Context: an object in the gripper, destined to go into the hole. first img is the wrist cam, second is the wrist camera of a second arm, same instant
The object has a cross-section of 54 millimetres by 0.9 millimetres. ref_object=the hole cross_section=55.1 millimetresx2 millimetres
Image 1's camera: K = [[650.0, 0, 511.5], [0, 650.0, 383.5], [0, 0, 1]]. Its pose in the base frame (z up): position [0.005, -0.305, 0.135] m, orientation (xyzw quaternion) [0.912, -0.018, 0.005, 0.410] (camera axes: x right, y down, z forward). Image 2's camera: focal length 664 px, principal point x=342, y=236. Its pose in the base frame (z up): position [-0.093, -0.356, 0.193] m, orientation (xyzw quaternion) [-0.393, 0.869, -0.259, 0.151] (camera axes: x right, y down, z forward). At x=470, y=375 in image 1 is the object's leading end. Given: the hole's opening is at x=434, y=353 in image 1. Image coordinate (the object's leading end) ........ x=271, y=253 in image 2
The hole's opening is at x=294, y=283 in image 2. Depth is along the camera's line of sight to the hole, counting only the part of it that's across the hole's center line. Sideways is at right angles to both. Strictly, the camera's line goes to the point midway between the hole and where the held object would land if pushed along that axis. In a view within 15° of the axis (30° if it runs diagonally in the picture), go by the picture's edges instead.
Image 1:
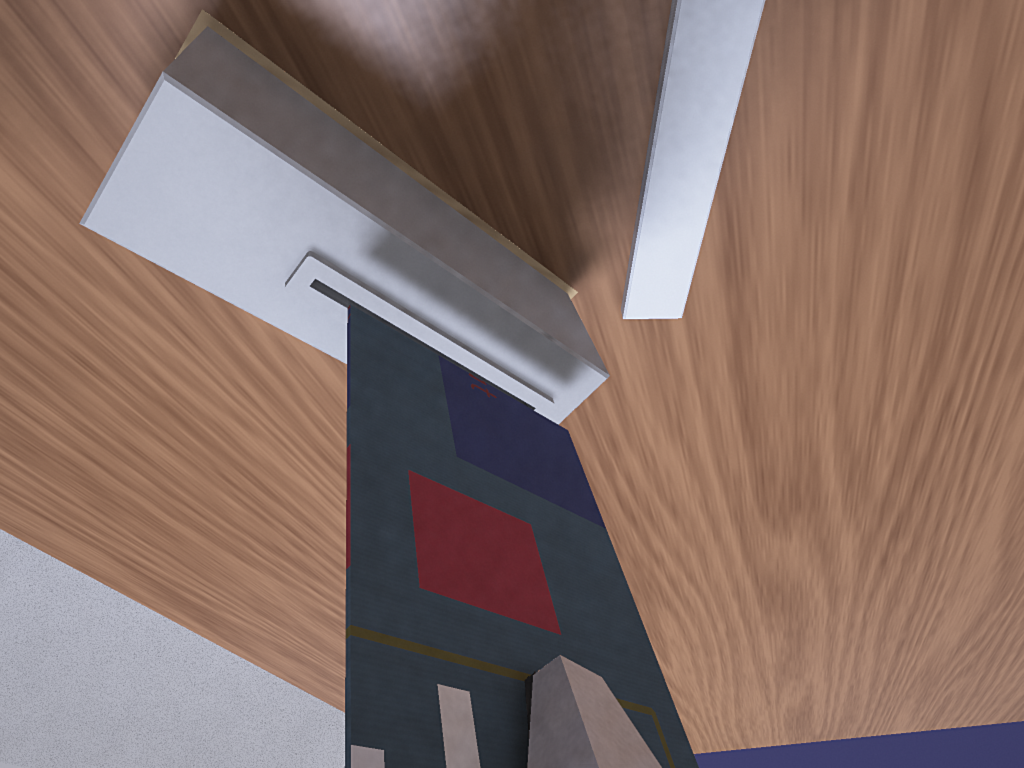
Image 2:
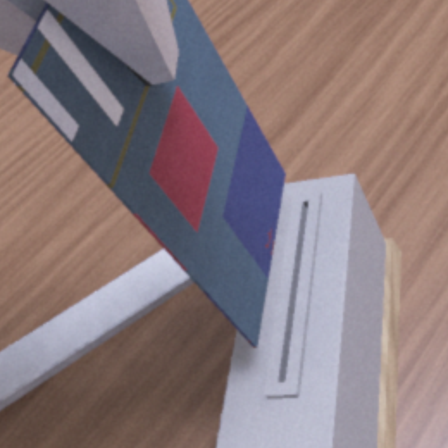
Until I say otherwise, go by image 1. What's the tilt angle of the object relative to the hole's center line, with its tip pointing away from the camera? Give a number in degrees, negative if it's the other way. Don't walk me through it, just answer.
-1
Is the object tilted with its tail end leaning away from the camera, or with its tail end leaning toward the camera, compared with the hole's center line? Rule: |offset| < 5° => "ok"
ok
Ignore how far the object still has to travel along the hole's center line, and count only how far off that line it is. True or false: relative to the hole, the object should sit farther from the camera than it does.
False
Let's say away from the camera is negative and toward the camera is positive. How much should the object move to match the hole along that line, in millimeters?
+0.8 mm
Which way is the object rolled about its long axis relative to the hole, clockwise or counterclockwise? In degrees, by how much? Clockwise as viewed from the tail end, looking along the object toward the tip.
0°
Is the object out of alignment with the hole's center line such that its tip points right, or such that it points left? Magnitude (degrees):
0°
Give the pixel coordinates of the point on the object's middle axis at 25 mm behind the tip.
x=491, y=467
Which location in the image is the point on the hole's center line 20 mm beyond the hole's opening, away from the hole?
x=445, y=418
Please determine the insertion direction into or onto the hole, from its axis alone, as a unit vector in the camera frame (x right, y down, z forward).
[-0.19, -0.60, 0.77]
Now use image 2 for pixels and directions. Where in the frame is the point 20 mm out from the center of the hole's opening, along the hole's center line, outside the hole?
x=265, y=241
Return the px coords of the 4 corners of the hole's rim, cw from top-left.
x=302, y=202, x=308, y=201, x=285, y=380, x=278, y=380
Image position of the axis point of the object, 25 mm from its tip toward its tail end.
x=231, y=194
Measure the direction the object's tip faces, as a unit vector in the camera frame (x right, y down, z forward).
[0.29, 0.57, 0.77]
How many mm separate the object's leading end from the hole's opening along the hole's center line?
8.2 mm
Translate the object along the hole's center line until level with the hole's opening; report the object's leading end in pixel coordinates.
x=283, y=270
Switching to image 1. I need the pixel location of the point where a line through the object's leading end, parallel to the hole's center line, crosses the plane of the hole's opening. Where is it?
x=464, y=351
